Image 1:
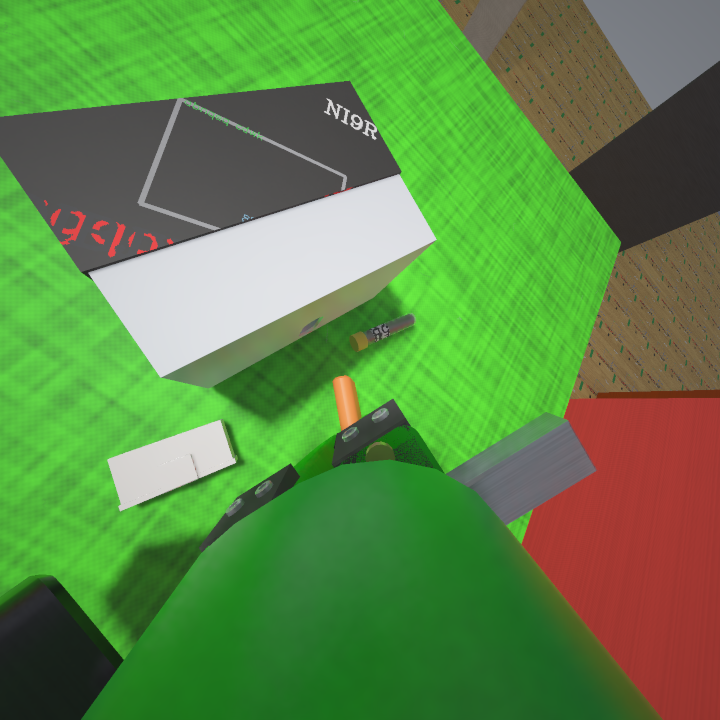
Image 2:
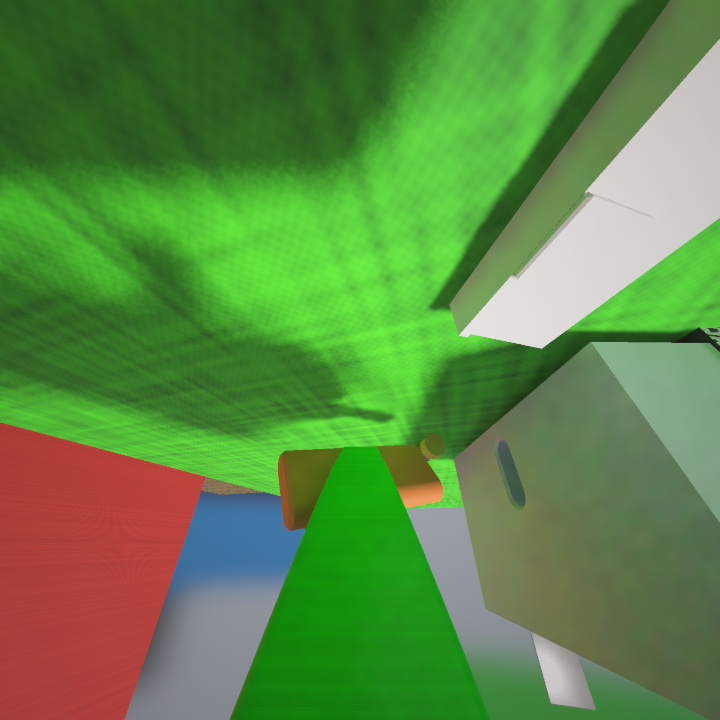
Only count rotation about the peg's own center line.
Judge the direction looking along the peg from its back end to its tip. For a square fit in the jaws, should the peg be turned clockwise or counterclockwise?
Counterclockwise

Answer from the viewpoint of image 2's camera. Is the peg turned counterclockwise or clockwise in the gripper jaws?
Clockwise

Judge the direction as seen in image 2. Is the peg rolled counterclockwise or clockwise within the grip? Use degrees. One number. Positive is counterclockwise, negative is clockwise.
-3.2

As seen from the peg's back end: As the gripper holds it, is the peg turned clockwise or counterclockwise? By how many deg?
Clockwise, 3.2°
